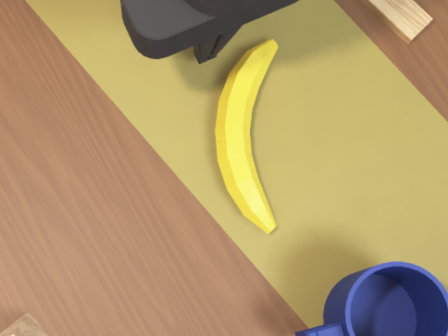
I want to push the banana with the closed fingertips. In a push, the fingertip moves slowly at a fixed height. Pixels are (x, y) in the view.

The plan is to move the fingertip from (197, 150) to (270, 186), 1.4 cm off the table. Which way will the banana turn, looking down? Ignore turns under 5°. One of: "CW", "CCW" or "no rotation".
CCW
